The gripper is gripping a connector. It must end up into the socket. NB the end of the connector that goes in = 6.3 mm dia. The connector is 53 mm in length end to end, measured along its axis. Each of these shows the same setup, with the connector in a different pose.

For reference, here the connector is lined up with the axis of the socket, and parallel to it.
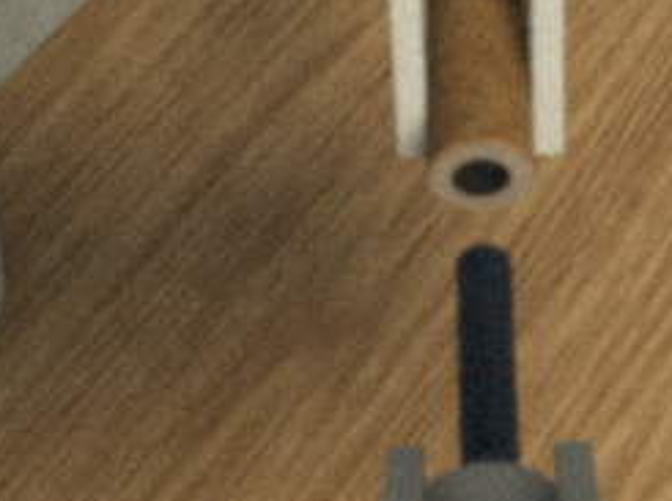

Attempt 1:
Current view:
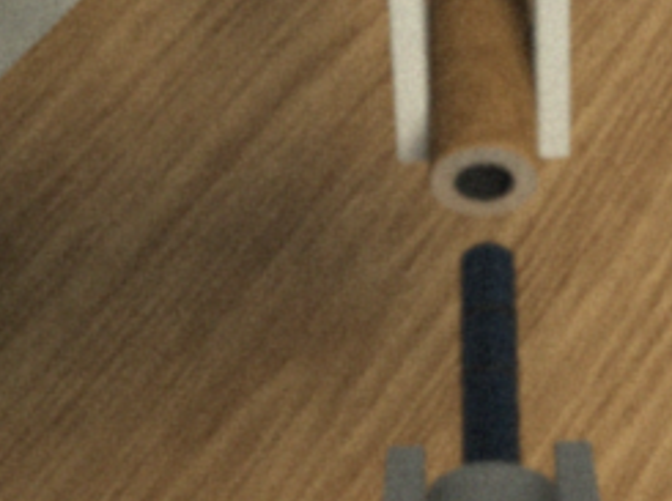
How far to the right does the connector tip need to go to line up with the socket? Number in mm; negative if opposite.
-0.1
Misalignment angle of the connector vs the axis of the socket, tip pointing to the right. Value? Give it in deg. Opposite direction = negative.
+1
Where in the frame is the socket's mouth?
(484, 182)
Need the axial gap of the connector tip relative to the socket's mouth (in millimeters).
7.3 mm

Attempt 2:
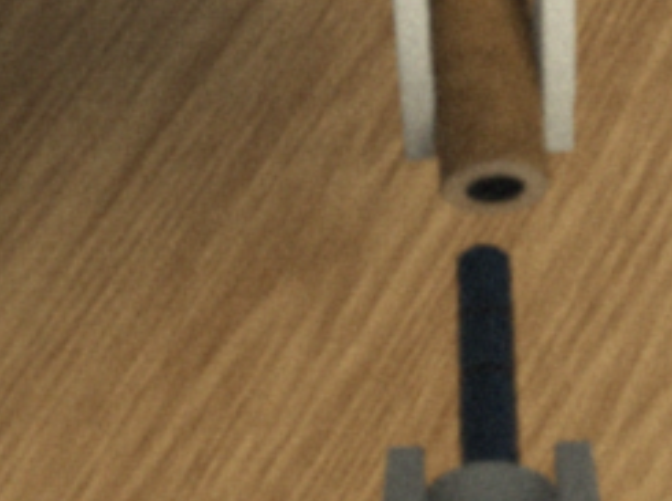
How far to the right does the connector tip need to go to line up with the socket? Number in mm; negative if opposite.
+2.0
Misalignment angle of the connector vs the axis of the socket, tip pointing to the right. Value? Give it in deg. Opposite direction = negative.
+3
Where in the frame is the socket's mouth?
(495, 189)
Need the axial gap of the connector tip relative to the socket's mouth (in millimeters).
8.3 mm

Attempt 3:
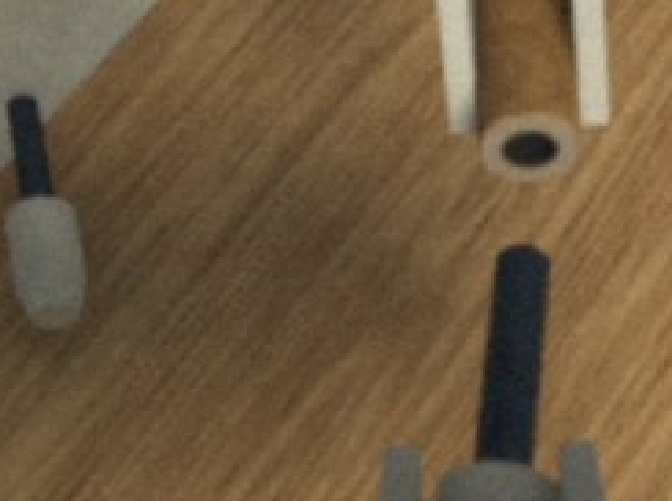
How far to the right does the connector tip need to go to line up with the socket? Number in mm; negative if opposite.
+1.3
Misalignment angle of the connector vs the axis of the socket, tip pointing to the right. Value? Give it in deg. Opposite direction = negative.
+7
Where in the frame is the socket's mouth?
(529, 149)
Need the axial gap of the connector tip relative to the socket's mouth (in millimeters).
18.2 mm

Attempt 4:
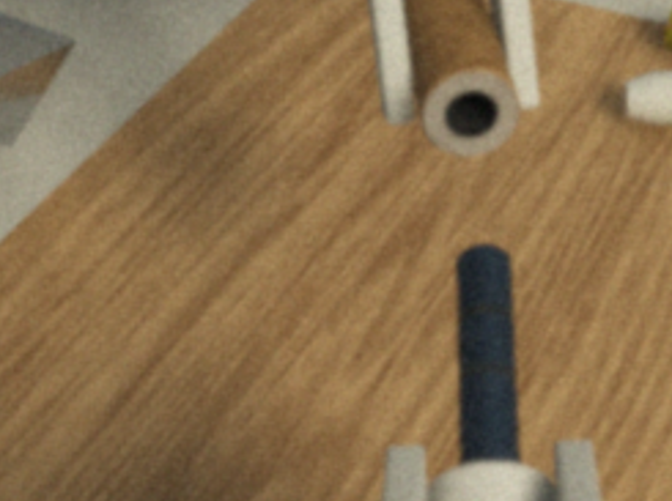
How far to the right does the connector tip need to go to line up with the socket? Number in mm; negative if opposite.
+3.4
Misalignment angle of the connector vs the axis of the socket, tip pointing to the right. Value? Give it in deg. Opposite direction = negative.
+11
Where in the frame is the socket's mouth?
(471, 114)
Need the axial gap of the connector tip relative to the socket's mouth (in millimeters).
26.7 mm

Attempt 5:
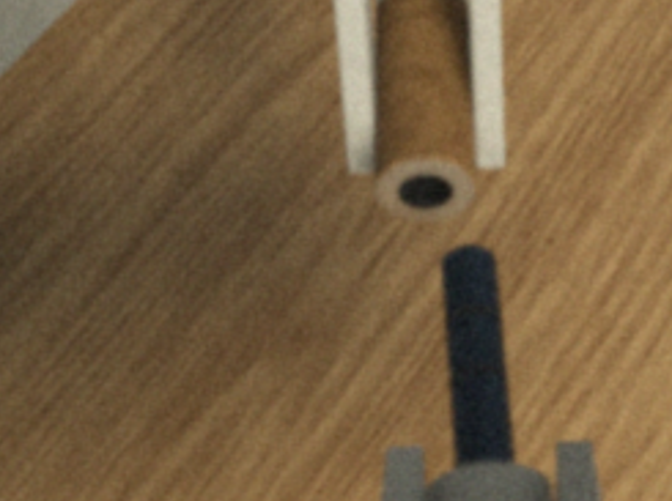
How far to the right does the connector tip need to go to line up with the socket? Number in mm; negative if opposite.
-4.8
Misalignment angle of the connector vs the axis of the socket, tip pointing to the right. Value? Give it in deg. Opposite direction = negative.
-2
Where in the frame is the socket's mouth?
(425, 191)
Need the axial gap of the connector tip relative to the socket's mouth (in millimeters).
16.8 mm

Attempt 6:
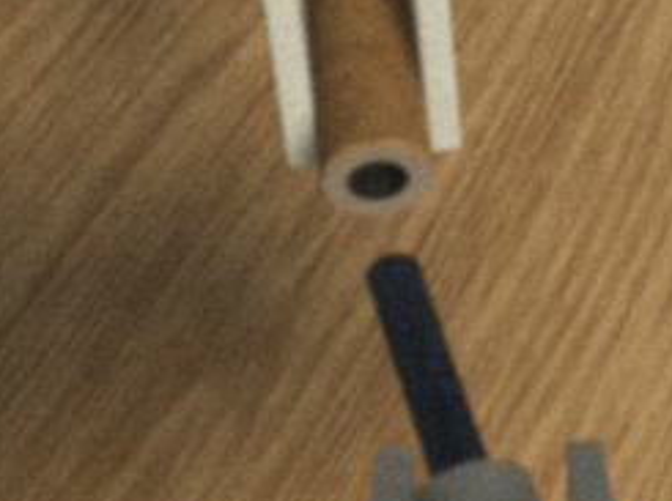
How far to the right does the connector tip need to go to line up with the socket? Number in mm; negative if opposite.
-0.3
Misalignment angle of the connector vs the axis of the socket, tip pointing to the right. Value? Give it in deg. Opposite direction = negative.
-10
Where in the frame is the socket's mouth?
(377, 180)
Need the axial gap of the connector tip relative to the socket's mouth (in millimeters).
7.0 mm
